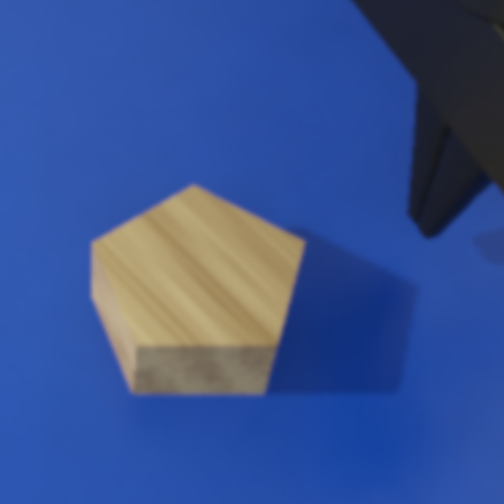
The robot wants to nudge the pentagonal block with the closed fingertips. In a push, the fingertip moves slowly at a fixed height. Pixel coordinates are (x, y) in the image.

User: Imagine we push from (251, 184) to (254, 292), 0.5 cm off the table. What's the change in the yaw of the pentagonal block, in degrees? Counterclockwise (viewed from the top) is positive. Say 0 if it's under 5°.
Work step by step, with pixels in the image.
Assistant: In the image, it goes mostly down.
The center of mass is at (196, 296). Projected to the push's height, it's at (194, 311).
The push's line passes right of the center of mass.
Pushing down, right of the center of mass, turns it clockwise.
Answer: -28
